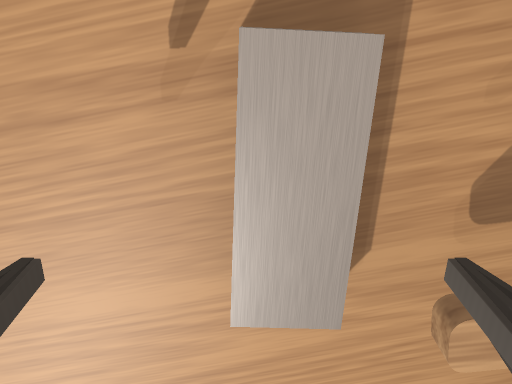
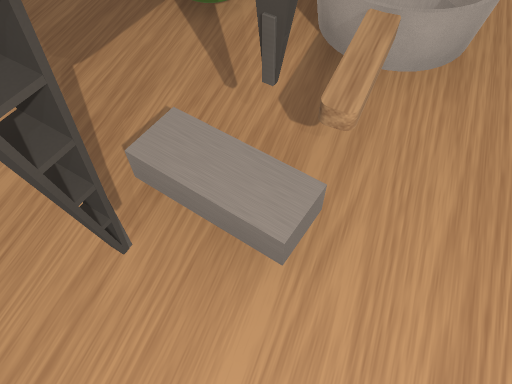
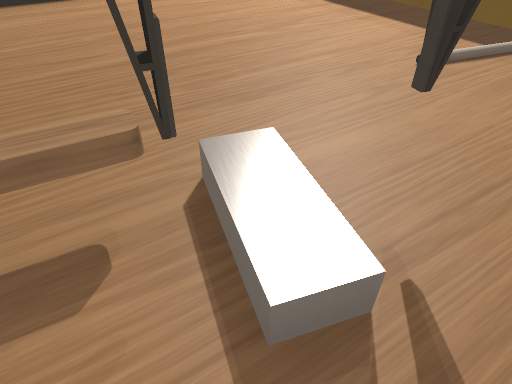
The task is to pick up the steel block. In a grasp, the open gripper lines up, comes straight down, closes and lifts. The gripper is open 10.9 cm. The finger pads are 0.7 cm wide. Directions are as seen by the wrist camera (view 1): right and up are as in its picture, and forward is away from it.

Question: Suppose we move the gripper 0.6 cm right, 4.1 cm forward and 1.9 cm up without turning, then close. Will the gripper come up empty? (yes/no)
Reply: no

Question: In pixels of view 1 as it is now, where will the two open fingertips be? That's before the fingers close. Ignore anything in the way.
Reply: (114, 197) and (411, 198)

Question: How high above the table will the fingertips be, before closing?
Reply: 1.4 cm

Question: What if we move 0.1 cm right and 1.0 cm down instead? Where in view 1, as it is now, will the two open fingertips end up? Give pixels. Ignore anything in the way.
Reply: (45, 307) and (446, 306)

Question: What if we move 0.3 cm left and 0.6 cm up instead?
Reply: (32, 245) and (434, 246)

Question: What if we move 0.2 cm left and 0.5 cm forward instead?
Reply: (45, 265) and (430, 265)

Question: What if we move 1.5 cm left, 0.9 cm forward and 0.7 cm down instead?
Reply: (7, 286) and (379, 285)
